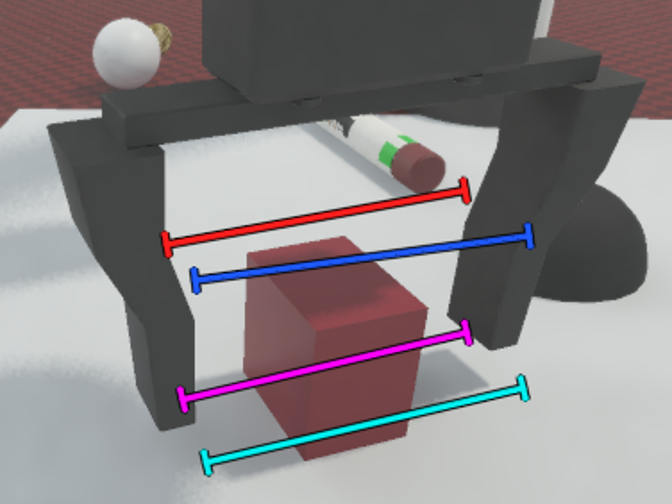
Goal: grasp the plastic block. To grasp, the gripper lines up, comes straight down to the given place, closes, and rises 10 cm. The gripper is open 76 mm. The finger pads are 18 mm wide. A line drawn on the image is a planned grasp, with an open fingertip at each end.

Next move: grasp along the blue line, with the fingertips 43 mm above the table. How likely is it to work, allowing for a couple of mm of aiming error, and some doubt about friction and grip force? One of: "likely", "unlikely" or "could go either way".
unlikely
